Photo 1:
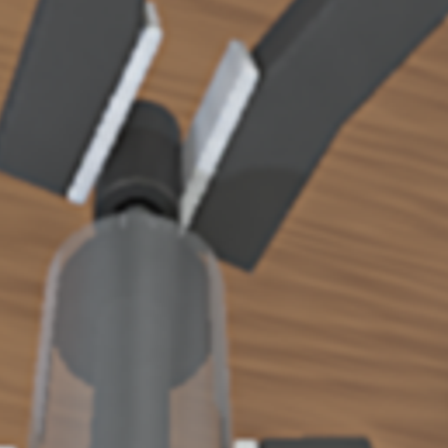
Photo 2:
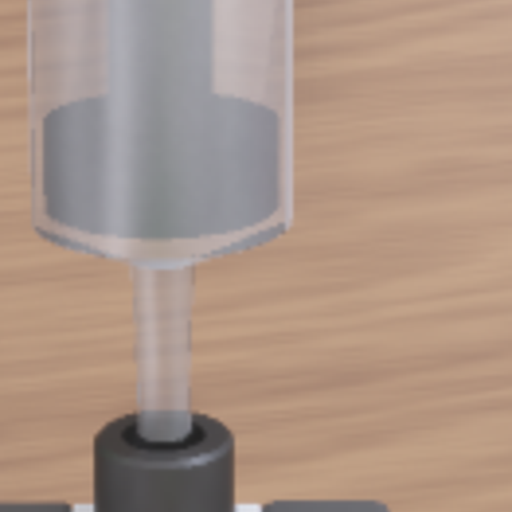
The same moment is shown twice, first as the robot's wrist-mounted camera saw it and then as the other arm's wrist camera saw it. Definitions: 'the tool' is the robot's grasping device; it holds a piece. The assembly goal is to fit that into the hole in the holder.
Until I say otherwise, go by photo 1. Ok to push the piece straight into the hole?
Yes. It's lined up and straight, so guide it straight in.
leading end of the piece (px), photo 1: [137, 221]
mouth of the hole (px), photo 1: [137, 220]
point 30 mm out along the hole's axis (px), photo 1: [132, 363]
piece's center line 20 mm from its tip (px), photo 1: [134, 311]
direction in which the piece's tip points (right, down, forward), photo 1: [0.01, -0.36, 0.93]
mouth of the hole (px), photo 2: [163, 434]
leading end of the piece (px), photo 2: [163, 432]
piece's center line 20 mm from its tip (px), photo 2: [161, 163]
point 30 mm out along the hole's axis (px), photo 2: [160, 25]
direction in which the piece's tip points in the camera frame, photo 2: [0.00, 0.98, 0.21]
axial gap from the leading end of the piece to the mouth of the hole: 0.1 mm
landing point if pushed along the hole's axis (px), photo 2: [163, 434]
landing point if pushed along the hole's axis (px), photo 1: [137, 220]
